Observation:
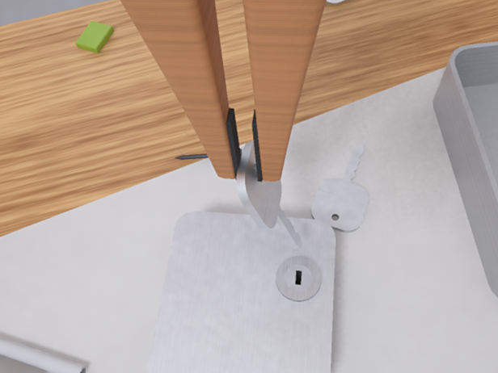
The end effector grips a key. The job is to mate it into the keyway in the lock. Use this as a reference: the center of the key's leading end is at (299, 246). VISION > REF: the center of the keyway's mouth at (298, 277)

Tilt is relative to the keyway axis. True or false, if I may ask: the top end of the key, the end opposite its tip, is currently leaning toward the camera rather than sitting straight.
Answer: False

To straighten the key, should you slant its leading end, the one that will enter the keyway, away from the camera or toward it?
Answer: away

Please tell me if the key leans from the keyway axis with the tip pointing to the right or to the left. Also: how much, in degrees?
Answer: right, 21°

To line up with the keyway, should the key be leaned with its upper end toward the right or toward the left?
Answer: Its upper end should be leaned toward the right.

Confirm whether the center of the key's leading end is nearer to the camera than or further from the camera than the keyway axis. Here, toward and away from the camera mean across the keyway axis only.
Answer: further

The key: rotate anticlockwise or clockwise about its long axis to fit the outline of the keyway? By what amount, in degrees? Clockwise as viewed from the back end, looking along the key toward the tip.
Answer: 0°

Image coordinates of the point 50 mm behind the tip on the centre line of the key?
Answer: (249, 166)

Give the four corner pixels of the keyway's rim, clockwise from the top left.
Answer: (296, 270), (302, 270), (301, 285), (294, 284)

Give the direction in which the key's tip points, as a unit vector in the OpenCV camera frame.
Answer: [0.41, 0.63, 0.66]

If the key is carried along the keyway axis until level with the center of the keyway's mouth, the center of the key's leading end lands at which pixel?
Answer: (299, 258)
